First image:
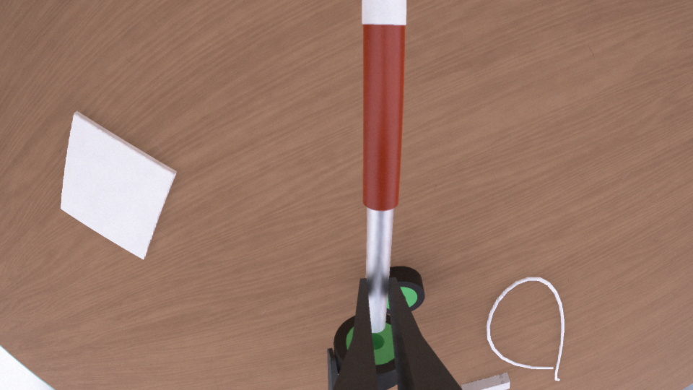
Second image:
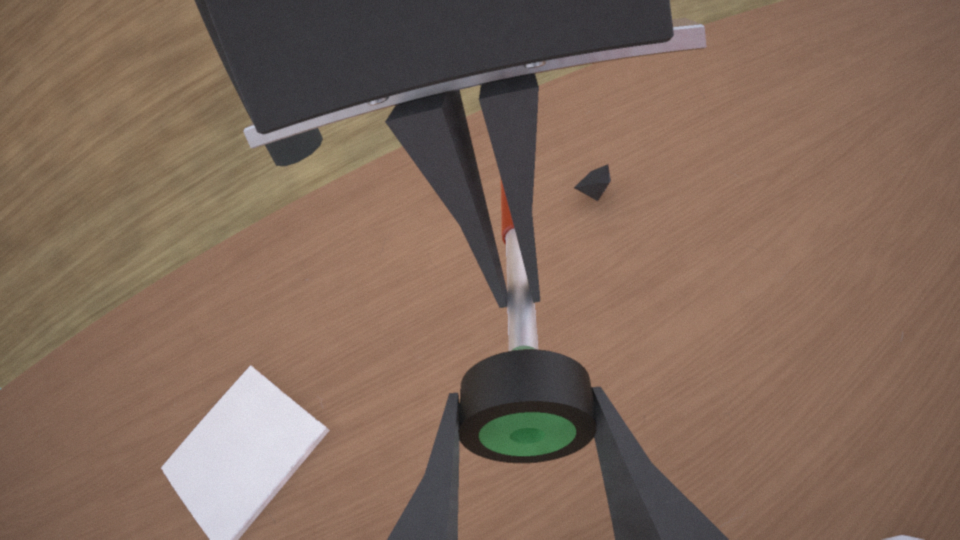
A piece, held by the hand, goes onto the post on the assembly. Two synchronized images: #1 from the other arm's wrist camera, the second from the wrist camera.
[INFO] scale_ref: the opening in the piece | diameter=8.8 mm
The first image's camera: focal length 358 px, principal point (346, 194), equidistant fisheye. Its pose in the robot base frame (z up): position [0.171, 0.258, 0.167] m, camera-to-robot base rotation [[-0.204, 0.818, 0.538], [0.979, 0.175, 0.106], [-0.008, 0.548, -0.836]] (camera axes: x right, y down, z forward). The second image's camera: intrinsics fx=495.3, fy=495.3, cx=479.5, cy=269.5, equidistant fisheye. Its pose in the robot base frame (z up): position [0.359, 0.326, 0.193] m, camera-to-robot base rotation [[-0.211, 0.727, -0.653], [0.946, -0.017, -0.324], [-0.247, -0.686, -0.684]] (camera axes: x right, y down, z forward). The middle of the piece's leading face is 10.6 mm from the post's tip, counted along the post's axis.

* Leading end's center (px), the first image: (373, 341)
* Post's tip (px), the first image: (374, 325)
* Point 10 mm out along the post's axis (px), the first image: (373, 340)
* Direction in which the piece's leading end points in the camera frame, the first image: [0.00, -0.85, -0.53]
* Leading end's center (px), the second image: (525, 385)
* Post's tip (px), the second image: (523, 355)
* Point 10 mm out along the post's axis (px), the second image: (525, 384)
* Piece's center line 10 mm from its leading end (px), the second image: (526, 418)
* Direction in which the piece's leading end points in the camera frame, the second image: [0.02, -0.69, 0.72]
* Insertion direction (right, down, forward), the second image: [0.02, -0.63, 0.77]
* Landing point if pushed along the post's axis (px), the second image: (524, 355)
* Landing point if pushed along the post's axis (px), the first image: (374, 325)
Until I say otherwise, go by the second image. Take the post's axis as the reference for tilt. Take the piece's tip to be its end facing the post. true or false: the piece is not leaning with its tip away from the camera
true
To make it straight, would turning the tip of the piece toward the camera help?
No
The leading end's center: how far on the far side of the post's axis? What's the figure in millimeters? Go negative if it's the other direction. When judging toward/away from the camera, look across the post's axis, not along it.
+0.1
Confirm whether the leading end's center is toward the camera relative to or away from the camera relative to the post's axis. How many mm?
Away, 0.1 mm
